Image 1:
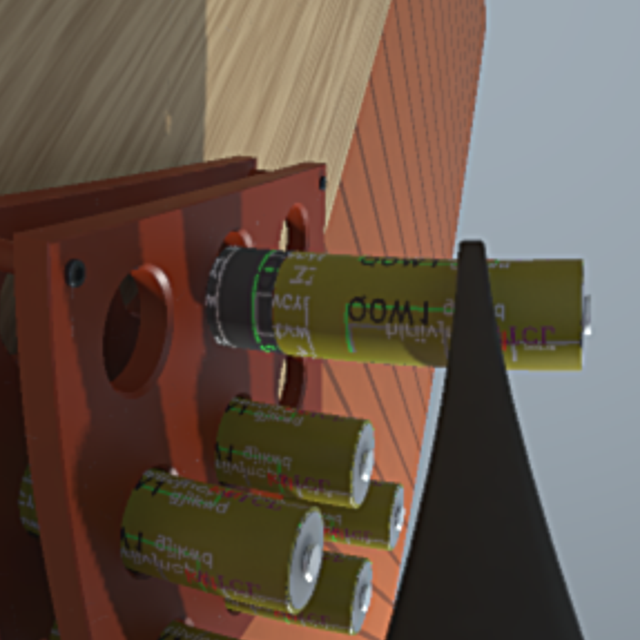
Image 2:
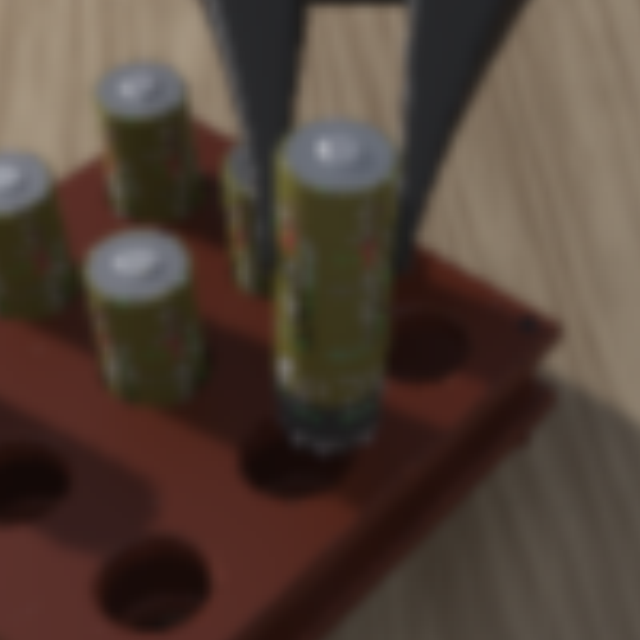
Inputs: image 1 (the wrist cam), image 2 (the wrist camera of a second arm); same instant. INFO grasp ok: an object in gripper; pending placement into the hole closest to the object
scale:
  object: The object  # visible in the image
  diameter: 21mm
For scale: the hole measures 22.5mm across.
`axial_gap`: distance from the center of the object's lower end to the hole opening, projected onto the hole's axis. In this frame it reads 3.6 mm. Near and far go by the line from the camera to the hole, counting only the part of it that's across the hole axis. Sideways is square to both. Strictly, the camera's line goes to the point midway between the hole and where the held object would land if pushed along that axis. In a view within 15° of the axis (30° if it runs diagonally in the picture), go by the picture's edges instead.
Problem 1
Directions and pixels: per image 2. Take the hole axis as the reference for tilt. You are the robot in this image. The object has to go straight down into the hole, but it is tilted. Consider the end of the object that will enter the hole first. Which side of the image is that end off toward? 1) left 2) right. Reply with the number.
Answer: 1

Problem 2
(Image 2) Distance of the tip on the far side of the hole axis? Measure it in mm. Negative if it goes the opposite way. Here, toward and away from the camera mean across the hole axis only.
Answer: 7.5

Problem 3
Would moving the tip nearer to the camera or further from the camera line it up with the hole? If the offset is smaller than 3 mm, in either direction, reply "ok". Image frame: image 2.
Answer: Nearer

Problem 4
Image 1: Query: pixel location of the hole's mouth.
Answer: x=234, y=281

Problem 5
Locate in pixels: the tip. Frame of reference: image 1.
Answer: x=229, y=295

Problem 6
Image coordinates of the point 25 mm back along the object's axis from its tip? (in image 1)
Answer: x=345, y=307

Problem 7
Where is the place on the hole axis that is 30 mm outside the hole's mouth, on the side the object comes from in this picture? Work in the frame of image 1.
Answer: x=368, y=299

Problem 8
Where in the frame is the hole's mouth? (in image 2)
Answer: x=295, y=455

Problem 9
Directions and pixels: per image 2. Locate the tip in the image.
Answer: x=329, y=413

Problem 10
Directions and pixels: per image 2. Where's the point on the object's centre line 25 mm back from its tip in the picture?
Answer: x=333, y=329

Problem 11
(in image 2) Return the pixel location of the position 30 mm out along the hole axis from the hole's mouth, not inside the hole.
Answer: x=285, y=356

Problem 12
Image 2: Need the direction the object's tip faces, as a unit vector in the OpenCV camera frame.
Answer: [-0.11, 0.66, 0.74]

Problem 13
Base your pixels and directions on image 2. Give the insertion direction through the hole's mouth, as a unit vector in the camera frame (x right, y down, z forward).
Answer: [-0.03, 0.66, 0.75]

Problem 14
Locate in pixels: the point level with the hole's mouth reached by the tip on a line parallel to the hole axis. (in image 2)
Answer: x=330, y=424

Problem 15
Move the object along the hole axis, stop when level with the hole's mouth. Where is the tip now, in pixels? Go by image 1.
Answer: x=213, y=293
